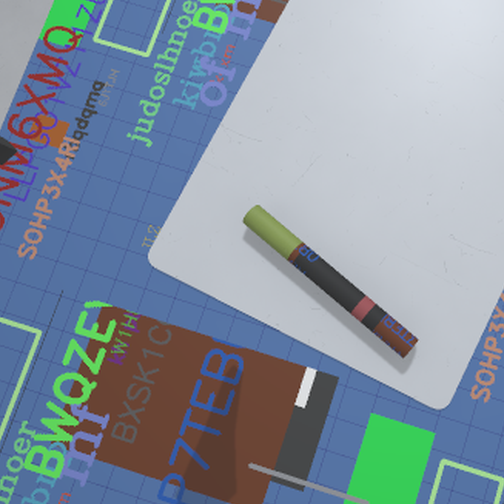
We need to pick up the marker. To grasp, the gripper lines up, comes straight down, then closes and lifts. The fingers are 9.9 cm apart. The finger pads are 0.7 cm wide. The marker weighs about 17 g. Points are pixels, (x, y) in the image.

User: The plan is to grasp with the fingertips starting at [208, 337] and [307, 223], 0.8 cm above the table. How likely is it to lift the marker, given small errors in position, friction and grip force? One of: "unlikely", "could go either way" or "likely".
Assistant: could go either way
